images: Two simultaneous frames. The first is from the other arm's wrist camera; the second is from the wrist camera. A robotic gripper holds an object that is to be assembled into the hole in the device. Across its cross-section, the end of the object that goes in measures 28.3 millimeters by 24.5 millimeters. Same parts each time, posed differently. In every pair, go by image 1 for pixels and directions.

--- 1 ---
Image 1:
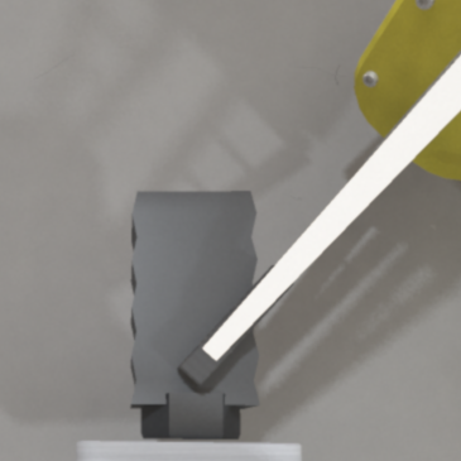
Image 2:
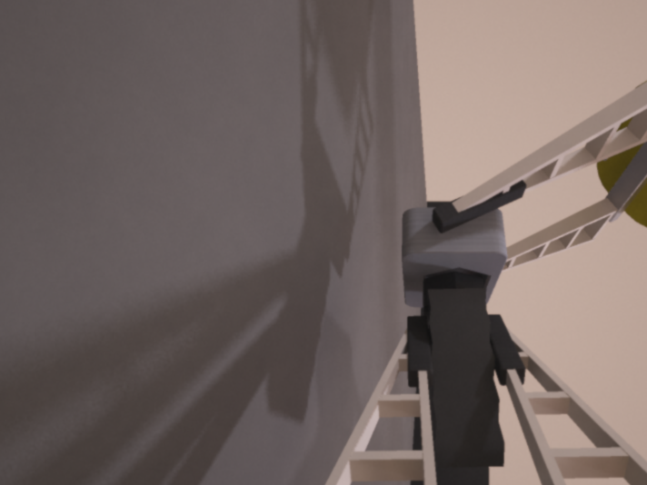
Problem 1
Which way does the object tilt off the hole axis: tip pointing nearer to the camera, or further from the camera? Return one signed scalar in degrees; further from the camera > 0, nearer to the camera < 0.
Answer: 2
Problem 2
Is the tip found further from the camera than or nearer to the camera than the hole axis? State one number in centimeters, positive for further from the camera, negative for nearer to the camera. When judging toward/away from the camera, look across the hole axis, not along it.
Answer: 0.22
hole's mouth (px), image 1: x=184, y=443

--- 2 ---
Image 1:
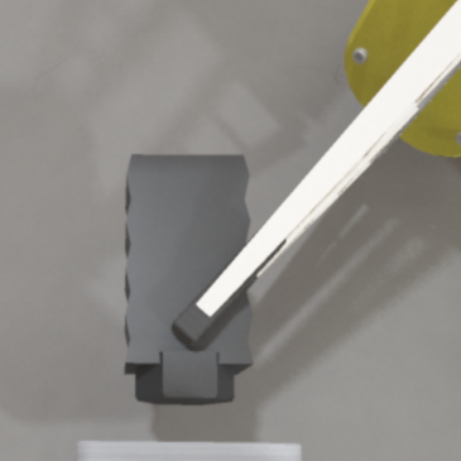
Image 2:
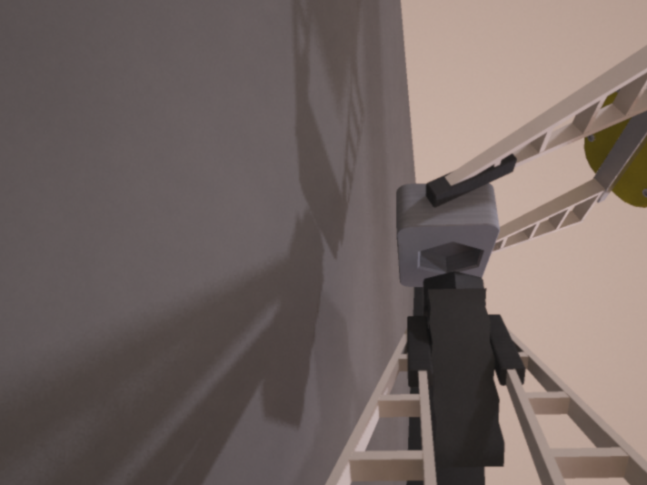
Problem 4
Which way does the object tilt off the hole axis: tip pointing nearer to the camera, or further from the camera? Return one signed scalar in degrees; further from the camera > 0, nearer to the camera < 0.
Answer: 0
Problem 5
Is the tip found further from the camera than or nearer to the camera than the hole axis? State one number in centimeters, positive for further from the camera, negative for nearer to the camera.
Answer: 0.00
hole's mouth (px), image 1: x=184, y=443

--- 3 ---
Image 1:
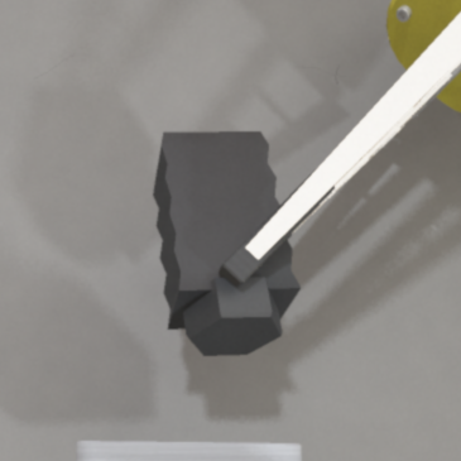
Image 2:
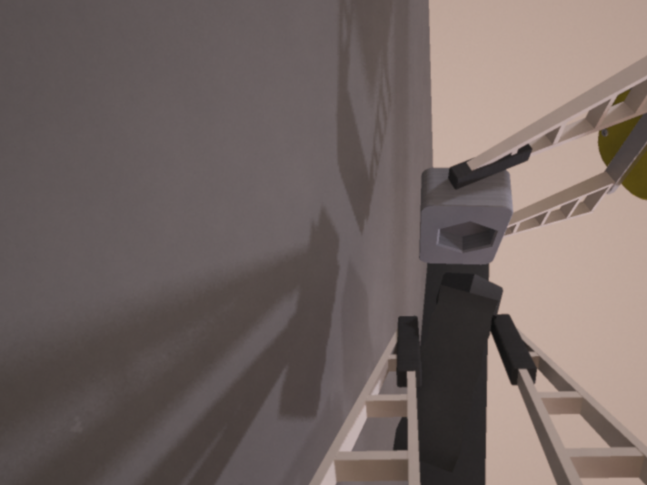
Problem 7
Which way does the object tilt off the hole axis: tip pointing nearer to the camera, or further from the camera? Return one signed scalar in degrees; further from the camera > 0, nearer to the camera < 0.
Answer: -15
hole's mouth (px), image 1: x=184, y=443

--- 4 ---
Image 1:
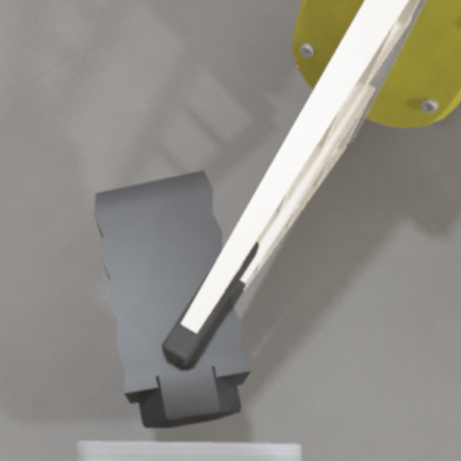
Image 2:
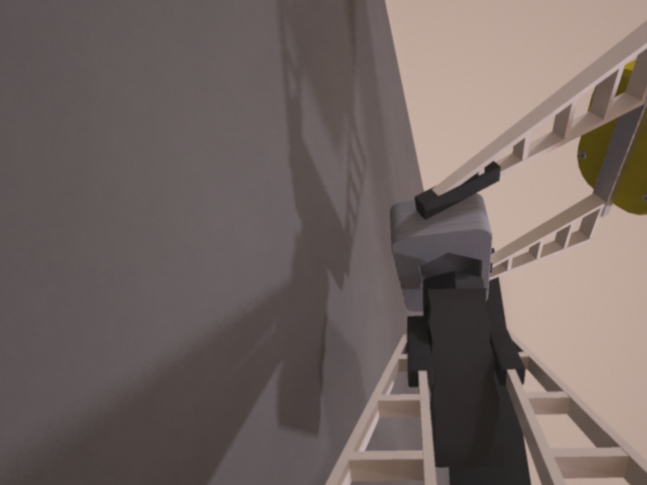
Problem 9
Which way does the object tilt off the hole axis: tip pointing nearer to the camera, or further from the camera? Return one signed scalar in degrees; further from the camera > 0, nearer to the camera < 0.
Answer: -2
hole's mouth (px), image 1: x=184, y=443

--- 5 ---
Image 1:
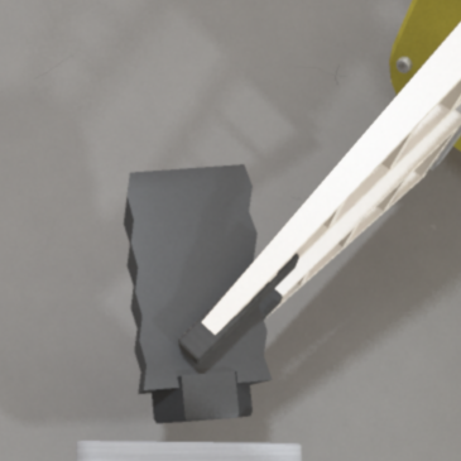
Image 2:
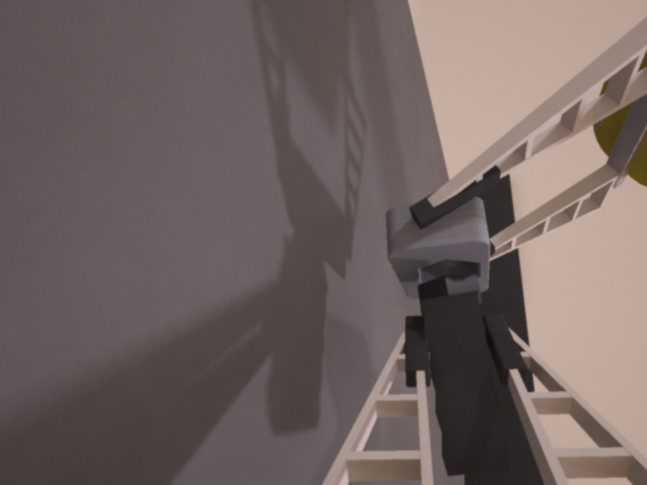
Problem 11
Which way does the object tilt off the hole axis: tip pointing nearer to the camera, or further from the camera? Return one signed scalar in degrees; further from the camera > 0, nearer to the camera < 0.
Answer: 4
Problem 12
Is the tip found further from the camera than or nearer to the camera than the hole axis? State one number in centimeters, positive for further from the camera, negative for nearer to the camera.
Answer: 0.11
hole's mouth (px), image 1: x=184, y=443

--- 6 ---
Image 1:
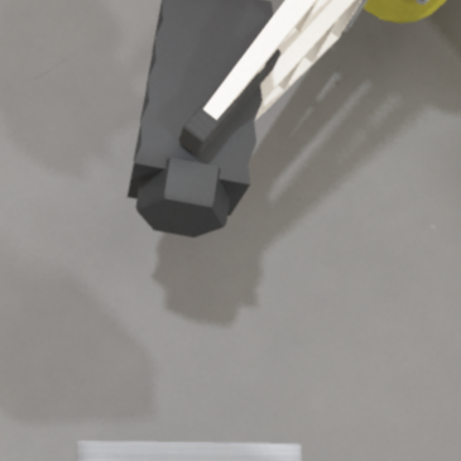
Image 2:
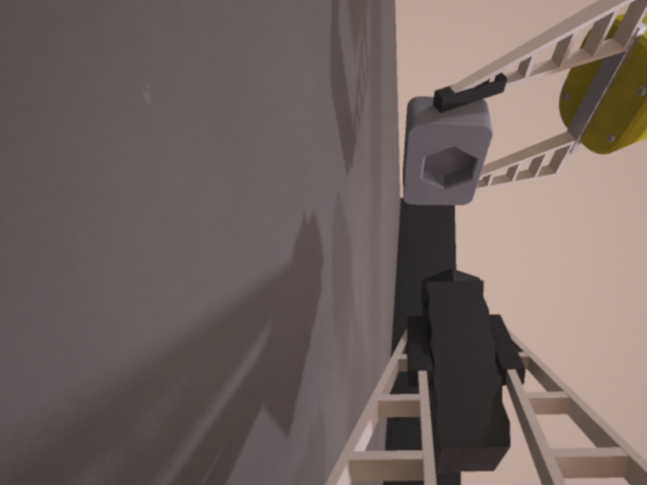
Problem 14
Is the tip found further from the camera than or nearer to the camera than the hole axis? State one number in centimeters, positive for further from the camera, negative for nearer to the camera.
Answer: 0.45
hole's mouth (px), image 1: x=184, y=443
